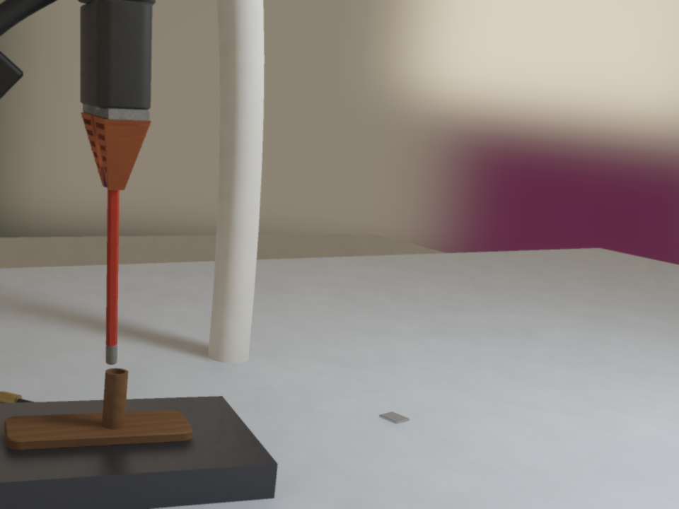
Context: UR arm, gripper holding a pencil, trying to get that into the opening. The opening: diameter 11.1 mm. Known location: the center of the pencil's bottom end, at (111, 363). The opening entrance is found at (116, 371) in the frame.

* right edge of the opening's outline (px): (125, 371)
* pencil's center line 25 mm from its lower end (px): (111, 326)
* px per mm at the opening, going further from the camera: 0.5
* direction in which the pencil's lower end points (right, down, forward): [-0.06, 0.98, 0.19]
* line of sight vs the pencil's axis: 72 degrees
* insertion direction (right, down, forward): [-0.11, 0.98, 0.16]
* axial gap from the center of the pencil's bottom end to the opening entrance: 6 mm
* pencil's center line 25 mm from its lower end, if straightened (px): (113, 326)
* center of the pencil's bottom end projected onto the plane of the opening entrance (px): (110, 372)

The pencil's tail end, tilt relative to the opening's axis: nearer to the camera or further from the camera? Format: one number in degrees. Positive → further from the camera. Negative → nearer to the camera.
-1

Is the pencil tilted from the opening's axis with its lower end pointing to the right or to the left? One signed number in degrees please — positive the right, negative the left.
3

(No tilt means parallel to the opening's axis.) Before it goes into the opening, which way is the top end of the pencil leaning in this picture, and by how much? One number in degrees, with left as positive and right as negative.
3°
